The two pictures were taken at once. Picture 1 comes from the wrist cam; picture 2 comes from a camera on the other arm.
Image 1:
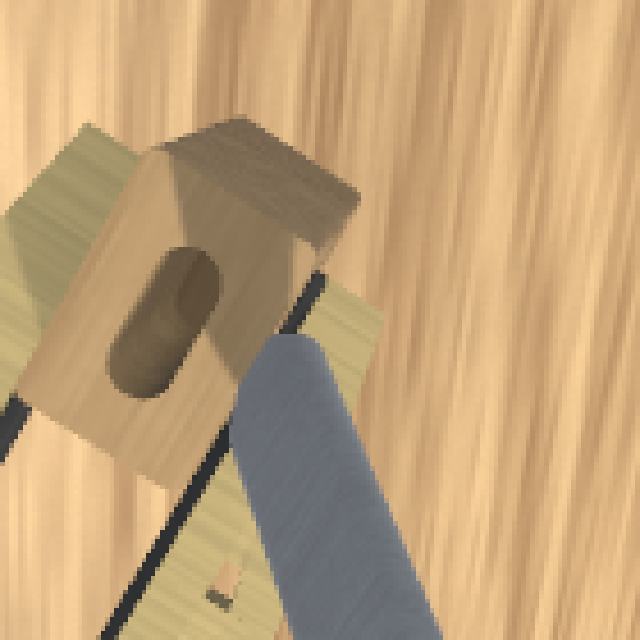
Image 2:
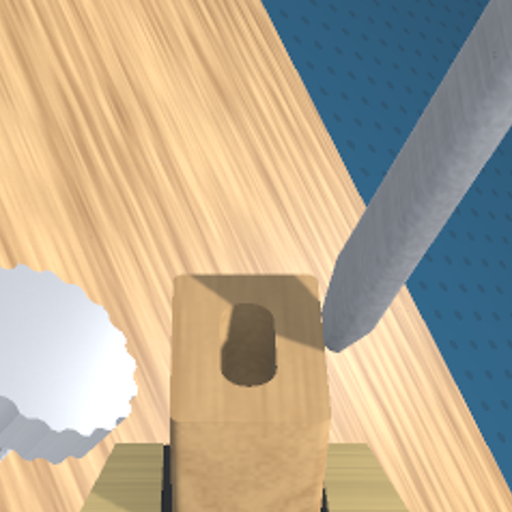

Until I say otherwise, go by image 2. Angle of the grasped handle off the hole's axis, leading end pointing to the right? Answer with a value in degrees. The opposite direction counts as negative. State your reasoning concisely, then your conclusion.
Leading end at (332, 328)
20 mm back along its center line: (466, 116)
If it were straight, that would be at (358, 79)
The difference has a component of 110.1 px to the right
At about 16.11 px/mm, that's 110.1 / 16.11 = 6.8 mm
Its rear end leans asin(6.8 / 20) = 20° that way, so its leading end points to the left
So: -20

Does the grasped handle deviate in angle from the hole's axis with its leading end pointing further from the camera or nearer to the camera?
Further

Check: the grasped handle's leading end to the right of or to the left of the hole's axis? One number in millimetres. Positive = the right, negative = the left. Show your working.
Leading end at (332, 328), hole at (247, 343)
Gap along the axis ≈ 0.6 mm
Pushed straight in, it lands at (331, 334)
Its miss has a component of 83.3 px to the right
Scale that way ≈ 13.26 px/mm
Offset = 83.3 / 13.26 = 6.3 mm
So: 6.3

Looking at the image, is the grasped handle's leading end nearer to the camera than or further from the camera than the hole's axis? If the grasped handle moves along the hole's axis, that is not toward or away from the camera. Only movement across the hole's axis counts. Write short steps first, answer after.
Leading end at (332, 328), hole at (247, 343)
Gap along the axis ≈ 0.6 mm
Pushed straight in, it lands at (331, 334)
Its miss has a component of 14.2 px further from the camera
Scale that way ≈ 8.61 px/mm
Offset = 14.2 / 8.61 = 1.6 mm
So: Further
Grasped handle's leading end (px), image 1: (265, 368)
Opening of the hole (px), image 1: (163, 323)
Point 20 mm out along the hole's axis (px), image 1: (115, 366)
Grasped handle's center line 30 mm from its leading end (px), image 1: (353, 608)
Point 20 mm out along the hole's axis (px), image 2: (256, 97)
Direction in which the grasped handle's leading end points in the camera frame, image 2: [-0.33, 0.53, 0.78]
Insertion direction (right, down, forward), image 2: [0.00, 0.66, 0.75]
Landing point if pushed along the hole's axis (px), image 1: (266, 367)

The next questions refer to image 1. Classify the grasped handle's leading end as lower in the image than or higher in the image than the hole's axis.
Lower

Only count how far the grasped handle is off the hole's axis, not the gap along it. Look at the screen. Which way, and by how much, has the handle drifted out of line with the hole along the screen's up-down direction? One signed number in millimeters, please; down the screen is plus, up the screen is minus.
+2.5 mm

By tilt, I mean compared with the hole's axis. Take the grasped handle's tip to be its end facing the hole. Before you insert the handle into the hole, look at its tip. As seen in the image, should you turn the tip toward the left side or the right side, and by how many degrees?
The right side, 13 degrees
